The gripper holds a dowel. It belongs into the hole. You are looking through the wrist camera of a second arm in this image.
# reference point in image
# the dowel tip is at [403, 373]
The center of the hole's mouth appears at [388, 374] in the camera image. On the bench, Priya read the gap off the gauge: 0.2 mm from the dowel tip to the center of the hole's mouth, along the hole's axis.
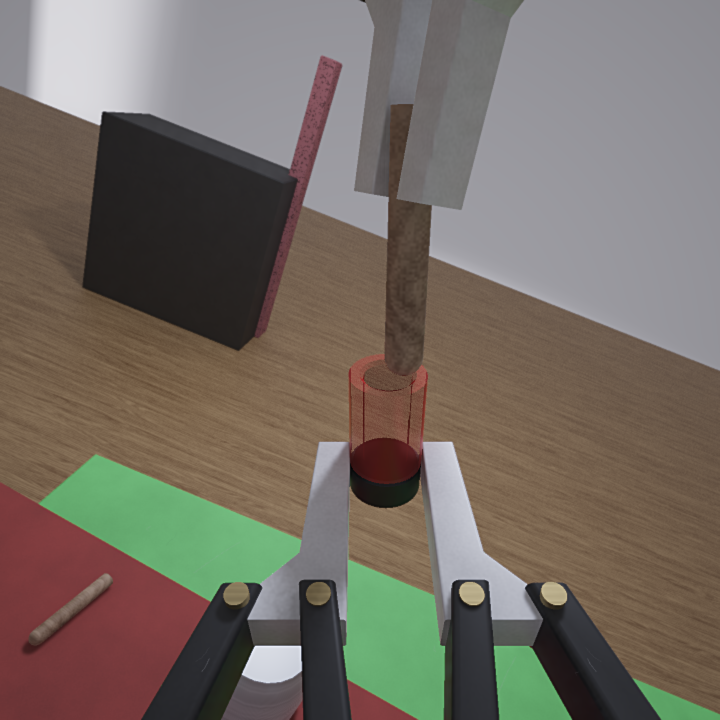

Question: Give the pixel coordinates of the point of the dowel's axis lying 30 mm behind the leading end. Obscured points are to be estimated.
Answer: [408, 240]

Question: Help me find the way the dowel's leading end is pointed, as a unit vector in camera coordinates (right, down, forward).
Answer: [0.00, 0.92, 0.39]

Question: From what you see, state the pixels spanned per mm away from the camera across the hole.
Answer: 2.4

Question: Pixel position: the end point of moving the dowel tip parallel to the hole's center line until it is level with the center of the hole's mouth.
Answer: [403, 374]

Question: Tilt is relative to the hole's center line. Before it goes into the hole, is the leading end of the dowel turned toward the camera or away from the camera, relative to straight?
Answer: toward
